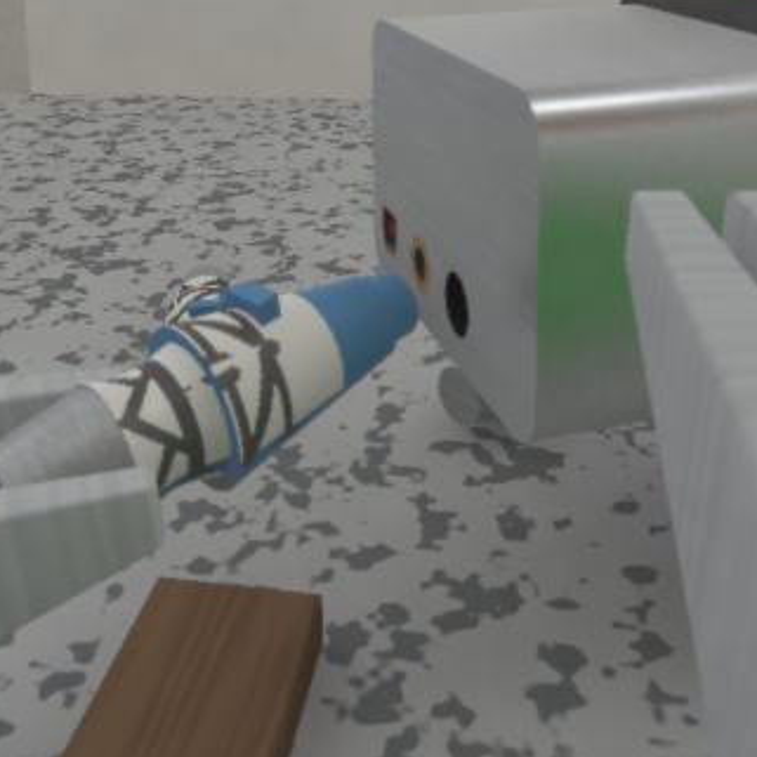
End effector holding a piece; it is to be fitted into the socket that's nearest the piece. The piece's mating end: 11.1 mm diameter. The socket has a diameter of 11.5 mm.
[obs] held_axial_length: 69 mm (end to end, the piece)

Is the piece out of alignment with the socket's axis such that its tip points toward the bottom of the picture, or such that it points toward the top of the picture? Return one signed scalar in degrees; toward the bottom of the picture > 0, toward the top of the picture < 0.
-16

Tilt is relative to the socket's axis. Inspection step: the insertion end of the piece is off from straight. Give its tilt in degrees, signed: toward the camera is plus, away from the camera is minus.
-19°

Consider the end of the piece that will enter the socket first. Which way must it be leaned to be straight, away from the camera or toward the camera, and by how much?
Toward the camera, 19°
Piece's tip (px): (397, 301)
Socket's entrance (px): (456, 304)
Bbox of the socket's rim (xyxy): [444, 270, 468, 338]
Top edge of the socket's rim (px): (451, 270)
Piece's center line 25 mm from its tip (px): (276, 364)
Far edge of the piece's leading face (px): (381, 307)
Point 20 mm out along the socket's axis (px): (344, 320)
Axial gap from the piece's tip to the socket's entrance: 11.4 mm
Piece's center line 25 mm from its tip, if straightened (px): (249, 322)
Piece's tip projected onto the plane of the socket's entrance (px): (460, 293)
